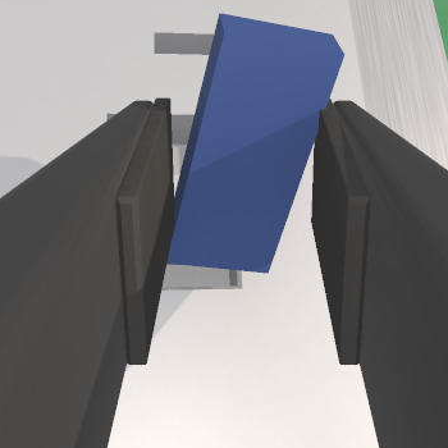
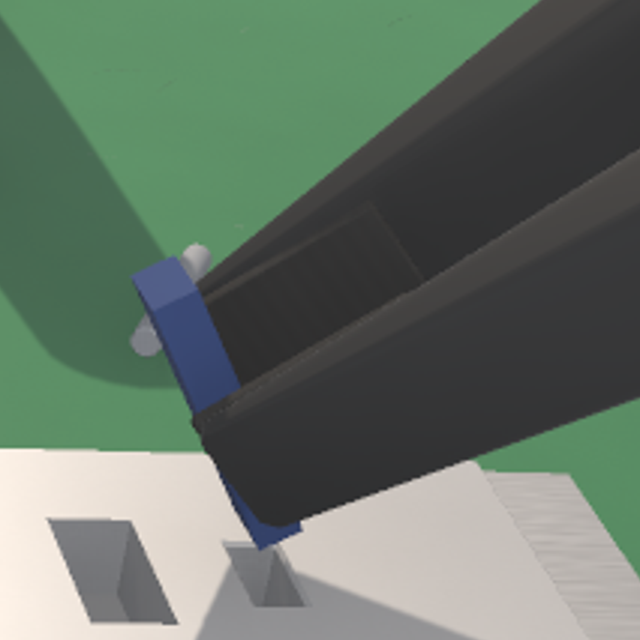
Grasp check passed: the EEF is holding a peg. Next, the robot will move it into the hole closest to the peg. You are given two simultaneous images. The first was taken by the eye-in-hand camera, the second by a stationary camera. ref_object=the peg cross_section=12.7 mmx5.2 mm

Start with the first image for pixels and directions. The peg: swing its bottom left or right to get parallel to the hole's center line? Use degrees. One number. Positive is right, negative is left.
3

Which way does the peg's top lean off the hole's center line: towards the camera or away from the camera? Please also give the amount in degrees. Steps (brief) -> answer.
If it were straight, the peg would be seen about 19° from end-on
It's seen about 50° from end-on
Its top leans 50 - 19 = 31° away from the camera, so its bottom points towards the camera
So: 31° away
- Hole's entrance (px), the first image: x=186, y=264
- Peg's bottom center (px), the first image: x=216, y=253
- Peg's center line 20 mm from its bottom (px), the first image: x=256, y=116
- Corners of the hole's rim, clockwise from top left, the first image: x=135, y=243, x=236, y=242, x=238, y=284, x=134, y=286
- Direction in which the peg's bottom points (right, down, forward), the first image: [-0.24, 0.85, 0.47]
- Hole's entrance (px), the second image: x=266, y=573
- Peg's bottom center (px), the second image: x=268, y=520
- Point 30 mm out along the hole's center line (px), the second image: x=319, y=325
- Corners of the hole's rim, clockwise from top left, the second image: x=226, y=542, x=275, y=544, x=307, y=605, x=257, y=604
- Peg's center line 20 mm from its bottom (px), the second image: x=199, y=364
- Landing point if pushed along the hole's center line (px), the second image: x=260, y=557
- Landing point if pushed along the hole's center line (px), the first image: x=213, y=265
